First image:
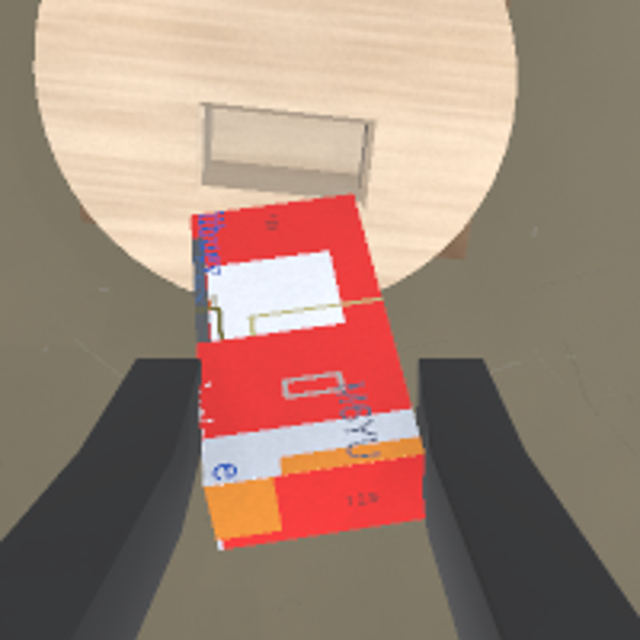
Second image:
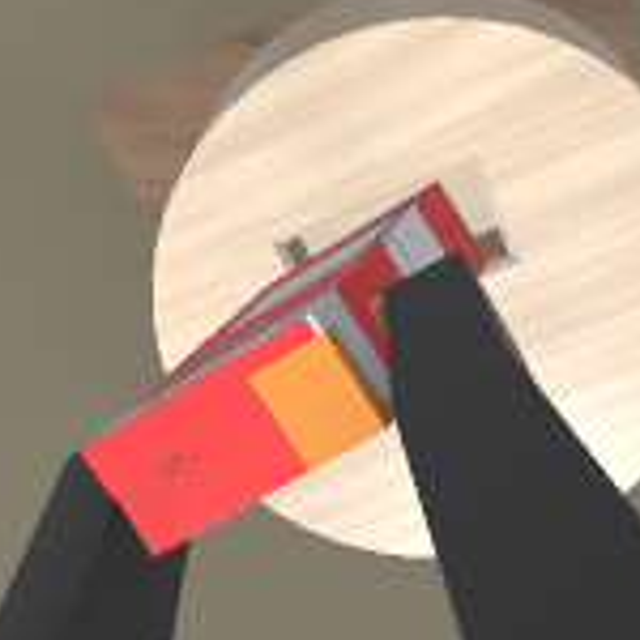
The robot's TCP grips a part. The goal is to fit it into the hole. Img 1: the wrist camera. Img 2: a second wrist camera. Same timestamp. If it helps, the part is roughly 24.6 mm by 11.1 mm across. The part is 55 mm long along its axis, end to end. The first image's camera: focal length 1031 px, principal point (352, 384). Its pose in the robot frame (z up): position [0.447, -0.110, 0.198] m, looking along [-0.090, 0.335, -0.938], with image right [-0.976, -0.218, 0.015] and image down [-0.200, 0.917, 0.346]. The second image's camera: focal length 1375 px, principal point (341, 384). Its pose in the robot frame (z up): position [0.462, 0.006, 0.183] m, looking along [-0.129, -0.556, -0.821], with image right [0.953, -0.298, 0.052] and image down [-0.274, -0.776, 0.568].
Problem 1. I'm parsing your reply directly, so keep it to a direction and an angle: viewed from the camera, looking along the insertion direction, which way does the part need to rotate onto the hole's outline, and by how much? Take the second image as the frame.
clockwise 10°
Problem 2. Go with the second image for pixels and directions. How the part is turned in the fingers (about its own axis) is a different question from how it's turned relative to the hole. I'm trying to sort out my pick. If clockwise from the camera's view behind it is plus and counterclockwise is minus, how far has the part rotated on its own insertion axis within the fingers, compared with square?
-4°
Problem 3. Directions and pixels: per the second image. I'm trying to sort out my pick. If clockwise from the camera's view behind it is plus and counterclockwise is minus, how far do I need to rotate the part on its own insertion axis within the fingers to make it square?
4°
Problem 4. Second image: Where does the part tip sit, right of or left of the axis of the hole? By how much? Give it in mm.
2.5 mm left
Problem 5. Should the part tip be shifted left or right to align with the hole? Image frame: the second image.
right
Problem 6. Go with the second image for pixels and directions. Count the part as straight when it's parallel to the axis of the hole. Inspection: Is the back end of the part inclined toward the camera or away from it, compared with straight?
The back end is inclined 5° toward the camera.
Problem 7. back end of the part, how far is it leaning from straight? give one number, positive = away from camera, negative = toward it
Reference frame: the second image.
-5°
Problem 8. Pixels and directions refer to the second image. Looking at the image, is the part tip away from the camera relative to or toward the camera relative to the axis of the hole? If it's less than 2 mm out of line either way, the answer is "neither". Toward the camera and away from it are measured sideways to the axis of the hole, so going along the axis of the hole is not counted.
toward
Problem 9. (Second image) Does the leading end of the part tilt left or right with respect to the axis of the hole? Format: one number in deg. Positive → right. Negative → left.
12
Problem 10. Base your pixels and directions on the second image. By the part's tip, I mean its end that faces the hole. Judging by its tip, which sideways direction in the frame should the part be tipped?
Left
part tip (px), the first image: (276, 235)
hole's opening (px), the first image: (283, 157)
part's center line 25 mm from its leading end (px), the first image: (292, 337)
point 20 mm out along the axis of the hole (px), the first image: (275, 203)
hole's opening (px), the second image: (396, 251)
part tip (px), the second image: (376, 272)
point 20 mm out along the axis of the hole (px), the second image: (397, 304)
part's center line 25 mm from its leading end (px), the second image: (322, 334)
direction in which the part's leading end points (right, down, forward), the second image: [0.24, -0.33, 0.91]
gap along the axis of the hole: 20.6 mm
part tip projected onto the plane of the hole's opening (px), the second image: (377, 220)
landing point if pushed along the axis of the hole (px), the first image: (284, 186)
